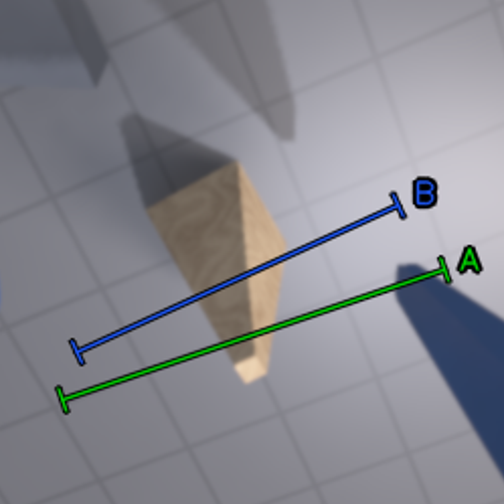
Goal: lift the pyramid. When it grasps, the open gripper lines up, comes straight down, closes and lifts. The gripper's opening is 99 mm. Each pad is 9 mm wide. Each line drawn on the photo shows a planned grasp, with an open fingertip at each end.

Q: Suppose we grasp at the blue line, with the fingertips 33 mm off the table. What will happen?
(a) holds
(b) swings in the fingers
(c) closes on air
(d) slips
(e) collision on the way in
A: a
